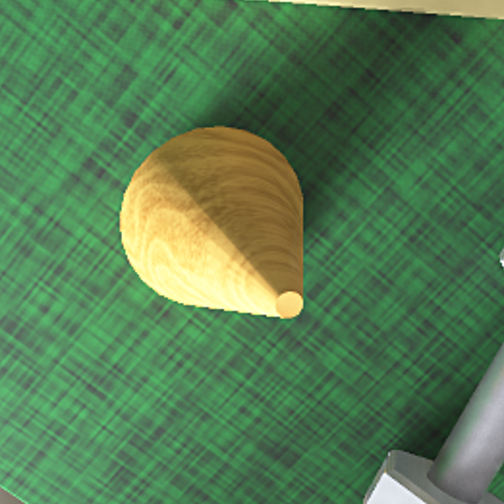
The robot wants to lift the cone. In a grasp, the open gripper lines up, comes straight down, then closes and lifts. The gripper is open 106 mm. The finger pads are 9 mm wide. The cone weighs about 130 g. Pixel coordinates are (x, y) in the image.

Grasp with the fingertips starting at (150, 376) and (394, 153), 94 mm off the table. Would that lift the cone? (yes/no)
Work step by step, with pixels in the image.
Way in: clear.
The fingers overlap it by 22 mm from their tips.
Width at the pads: 22 mm
Once gripped, the pads press on it about 20° from head-on.
Weight: about 130 g
Center of mass: (227, 237), 4 mm horizontally from the middle of where it's gripped
The pads can hold that.
Answer: yes
